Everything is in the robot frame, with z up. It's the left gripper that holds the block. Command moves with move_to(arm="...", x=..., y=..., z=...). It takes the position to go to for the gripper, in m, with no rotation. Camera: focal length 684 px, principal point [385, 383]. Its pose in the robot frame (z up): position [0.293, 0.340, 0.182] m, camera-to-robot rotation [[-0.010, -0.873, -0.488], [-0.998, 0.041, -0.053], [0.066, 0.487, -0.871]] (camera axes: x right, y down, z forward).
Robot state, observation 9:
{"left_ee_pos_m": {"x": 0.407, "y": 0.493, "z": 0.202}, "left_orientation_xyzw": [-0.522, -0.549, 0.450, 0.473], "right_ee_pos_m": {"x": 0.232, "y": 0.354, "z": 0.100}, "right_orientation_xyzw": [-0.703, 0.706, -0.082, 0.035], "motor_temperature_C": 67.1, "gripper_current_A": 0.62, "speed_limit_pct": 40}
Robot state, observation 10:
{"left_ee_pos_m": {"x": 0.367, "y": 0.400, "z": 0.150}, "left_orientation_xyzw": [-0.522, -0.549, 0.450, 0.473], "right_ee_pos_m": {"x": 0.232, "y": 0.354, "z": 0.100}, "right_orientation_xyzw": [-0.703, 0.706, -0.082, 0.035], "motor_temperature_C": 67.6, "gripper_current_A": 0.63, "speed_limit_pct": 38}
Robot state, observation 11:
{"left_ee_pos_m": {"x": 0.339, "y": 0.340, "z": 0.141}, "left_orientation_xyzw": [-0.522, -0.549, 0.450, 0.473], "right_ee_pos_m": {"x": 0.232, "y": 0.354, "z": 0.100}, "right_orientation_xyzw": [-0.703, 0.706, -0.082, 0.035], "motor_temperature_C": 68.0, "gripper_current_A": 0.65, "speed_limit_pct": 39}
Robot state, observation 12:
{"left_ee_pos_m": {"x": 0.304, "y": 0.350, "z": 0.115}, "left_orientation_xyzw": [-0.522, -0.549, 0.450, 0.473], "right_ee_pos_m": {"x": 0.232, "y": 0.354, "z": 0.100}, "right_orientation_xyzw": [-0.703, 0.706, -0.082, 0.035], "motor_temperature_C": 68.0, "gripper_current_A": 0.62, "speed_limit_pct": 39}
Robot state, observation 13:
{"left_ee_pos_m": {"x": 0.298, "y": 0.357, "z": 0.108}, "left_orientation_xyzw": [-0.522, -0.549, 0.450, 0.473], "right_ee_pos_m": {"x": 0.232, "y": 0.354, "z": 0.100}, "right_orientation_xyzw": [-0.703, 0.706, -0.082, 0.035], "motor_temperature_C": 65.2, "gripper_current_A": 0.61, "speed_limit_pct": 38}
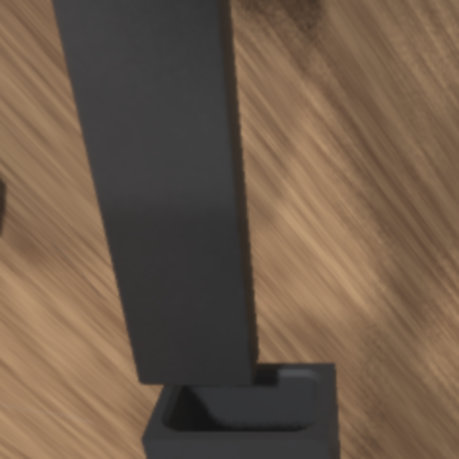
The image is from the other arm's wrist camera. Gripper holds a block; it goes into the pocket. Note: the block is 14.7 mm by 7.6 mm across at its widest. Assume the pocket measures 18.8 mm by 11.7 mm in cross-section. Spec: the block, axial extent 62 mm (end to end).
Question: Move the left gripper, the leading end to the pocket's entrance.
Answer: move_to(arm="left", x=0.295, y=0.351, z=0.111)
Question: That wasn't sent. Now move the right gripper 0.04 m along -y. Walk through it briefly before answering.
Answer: Now at {"x": 0.232, "y": 0.354, "z": 0.100}
Move by {"x": 0.000, "y": -0.040, "z": 0.000}
x: 0.232 + 0.000 = 0.232
y: 0.354 - 0.040 = 0.314
z: 0.100 + 0.000 = 0.100
Answer: move_to(arm="right", x=0.232, y=0.314, z=0.100)
